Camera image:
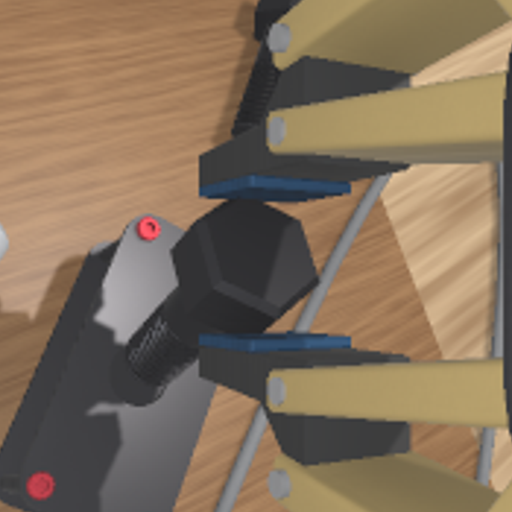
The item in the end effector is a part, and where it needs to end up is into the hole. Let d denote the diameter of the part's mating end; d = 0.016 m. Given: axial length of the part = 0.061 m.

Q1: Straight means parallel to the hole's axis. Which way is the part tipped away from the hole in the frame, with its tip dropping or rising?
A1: dropping

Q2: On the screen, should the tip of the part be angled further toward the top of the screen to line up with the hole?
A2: Yes

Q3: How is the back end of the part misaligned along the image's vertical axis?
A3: Tilted up

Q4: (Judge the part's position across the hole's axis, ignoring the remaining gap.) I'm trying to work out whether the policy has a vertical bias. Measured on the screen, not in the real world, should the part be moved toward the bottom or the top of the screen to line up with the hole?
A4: Bottom

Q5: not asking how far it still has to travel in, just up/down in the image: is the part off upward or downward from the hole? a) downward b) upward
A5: b

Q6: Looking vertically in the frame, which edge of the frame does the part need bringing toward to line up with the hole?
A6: The bottom edge
